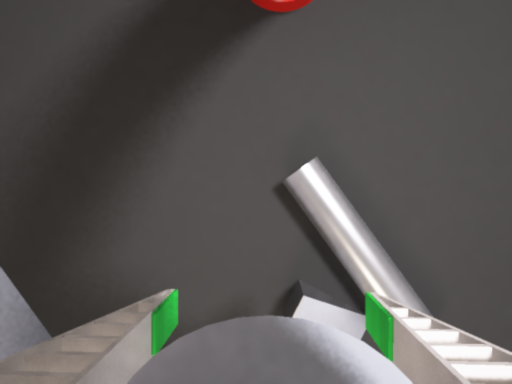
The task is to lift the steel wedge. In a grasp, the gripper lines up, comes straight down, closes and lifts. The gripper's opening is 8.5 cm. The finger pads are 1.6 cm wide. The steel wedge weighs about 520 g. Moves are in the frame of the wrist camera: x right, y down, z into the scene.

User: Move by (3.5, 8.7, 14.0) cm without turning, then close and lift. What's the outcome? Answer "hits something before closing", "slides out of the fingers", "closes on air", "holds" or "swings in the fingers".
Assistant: closes on air

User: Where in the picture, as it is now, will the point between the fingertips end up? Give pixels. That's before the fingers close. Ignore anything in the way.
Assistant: (303, 352)

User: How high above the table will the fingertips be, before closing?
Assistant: 2.5 cm

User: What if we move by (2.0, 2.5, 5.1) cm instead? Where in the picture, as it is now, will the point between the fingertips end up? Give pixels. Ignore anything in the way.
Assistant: (299, 320)

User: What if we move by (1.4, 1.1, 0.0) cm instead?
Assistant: (301, 331)
